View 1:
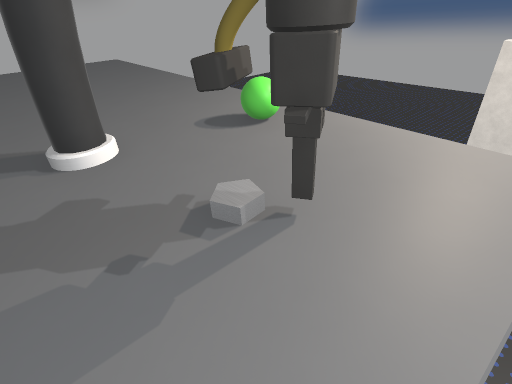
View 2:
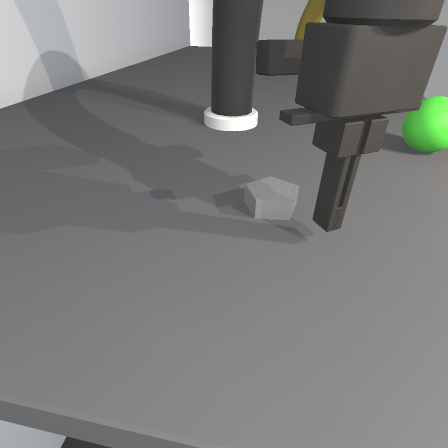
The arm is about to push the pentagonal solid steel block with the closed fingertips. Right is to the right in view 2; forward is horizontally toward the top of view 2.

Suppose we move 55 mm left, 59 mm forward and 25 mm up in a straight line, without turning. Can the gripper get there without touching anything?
Yes
